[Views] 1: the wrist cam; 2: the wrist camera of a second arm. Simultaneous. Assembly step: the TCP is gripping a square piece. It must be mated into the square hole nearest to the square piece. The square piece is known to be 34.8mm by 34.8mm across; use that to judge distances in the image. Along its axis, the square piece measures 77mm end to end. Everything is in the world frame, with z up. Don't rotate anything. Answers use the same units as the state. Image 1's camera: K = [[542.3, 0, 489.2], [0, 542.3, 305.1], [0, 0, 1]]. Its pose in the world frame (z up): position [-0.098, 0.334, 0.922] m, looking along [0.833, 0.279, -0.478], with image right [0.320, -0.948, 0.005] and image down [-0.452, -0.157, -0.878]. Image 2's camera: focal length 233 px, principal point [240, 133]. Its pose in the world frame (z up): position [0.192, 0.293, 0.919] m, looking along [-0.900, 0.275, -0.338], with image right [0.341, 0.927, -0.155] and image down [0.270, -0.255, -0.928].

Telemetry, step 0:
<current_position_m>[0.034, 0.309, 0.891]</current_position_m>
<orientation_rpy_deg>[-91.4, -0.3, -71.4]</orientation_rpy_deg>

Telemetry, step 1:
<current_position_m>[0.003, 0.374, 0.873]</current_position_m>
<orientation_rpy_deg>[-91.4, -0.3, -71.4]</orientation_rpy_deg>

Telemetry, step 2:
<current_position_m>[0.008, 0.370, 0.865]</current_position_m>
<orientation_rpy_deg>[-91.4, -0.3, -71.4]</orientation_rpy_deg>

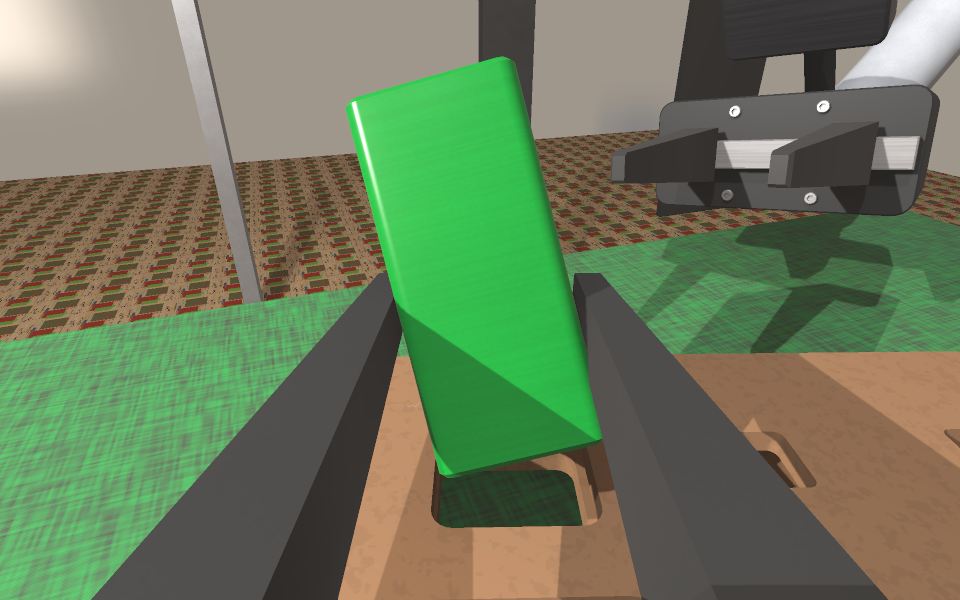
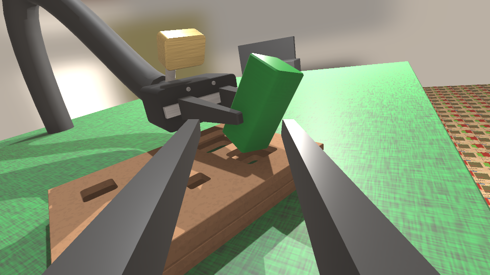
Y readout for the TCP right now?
0.370 m
